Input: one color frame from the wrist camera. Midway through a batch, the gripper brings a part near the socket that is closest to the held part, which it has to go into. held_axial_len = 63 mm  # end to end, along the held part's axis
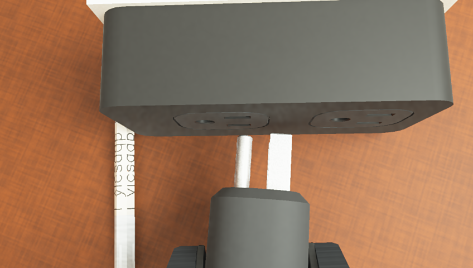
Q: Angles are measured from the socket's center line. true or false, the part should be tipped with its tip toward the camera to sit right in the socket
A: true

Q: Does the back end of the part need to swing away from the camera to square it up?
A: Yes

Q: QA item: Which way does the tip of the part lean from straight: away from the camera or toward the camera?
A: The tip leans 3° away from the camera.

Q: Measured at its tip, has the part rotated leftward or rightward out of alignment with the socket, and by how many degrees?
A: Rightward, 4°

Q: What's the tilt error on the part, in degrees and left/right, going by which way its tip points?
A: 4° right

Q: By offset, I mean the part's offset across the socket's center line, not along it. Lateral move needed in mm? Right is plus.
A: -13 mm

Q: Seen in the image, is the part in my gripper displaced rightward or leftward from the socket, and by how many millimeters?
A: Rightward, 13 mm

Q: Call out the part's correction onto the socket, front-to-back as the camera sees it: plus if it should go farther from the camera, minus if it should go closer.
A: +4 mm

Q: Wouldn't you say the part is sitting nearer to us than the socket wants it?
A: Yes
